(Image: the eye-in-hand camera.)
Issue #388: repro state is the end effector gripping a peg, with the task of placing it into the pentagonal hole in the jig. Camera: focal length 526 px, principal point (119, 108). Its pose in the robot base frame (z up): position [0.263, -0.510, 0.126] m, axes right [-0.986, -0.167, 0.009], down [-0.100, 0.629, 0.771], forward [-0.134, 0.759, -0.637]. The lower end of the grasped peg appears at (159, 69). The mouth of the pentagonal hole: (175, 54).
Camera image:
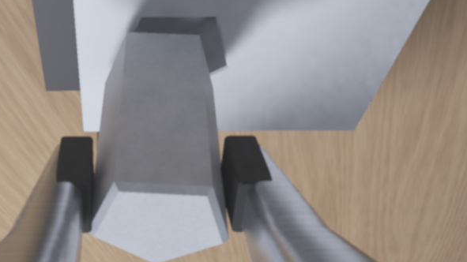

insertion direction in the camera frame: [-0.01, -0.77, 0.64]
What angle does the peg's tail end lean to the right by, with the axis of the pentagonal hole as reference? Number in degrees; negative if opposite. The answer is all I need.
-2.9
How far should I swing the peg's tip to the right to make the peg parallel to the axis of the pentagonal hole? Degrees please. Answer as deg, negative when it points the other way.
-2.9
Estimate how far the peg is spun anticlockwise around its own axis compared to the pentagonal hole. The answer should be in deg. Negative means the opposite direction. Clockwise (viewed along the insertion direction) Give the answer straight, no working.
0.0
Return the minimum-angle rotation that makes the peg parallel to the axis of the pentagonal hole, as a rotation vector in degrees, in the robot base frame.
[-6, -5, 0]
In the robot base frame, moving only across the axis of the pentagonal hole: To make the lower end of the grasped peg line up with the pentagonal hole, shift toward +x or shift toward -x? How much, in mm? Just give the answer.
3 mm -x
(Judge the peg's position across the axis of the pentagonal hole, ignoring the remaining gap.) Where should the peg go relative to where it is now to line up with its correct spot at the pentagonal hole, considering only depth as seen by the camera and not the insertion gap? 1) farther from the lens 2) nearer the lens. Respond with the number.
2
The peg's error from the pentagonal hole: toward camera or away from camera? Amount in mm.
Away from camera, 1 mm.
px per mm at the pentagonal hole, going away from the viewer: 2.9
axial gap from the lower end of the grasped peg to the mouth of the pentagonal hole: 3 mm
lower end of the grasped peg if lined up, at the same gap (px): (176, 63)
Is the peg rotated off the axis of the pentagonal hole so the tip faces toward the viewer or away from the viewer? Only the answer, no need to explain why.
away
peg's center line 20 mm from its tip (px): (159, 127)
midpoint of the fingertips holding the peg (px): (157, 159)
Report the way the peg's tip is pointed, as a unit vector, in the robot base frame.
[-0.08, 0.10, -0.99]
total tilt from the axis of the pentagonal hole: 7.6°
